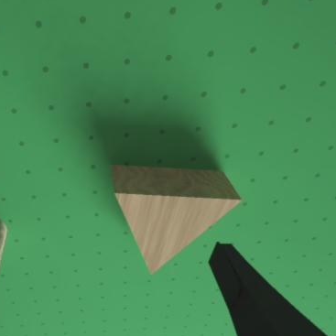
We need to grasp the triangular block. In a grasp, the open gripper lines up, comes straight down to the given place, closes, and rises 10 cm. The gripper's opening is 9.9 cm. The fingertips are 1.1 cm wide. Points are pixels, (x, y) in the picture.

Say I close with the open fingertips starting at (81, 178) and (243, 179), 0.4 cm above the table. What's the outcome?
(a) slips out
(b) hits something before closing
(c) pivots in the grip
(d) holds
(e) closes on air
d
